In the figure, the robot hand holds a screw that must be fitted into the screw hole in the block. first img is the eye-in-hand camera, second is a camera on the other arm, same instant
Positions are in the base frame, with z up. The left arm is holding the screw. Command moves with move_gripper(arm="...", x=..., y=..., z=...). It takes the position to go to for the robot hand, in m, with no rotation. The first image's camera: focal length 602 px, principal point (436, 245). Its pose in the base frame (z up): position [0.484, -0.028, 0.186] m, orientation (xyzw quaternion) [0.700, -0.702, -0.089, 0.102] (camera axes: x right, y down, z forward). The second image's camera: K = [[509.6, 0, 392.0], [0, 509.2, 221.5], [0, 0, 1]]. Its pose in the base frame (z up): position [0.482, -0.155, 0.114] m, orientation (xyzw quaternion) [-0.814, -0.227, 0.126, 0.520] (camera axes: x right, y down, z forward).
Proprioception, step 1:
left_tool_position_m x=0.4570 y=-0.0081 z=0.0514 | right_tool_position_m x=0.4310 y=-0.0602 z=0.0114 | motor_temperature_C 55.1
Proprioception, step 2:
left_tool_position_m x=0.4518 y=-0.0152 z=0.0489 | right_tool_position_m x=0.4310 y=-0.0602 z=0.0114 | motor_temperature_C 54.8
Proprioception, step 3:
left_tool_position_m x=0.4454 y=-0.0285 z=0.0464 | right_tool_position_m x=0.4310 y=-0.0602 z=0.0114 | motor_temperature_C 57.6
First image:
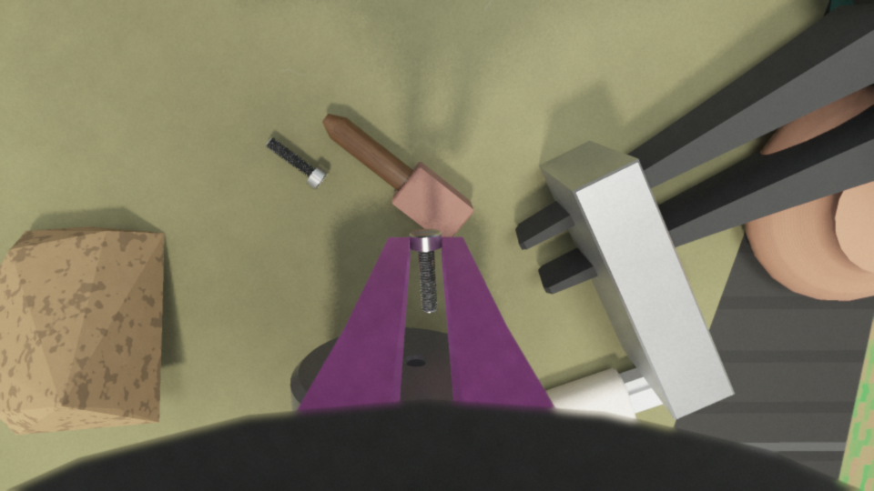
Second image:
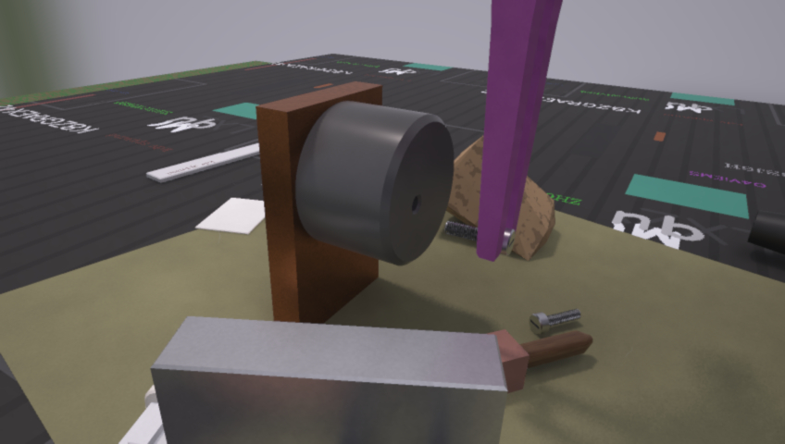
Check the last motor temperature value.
57.6 C
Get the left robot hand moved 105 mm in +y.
move_gripper(arm="left", x=0.4454, y=0.0765, z=0.0464)
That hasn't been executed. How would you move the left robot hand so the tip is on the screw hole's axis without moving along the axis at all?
move_gripper(arm="left", x=0.4454, y=-0.0252, z=0.0496)
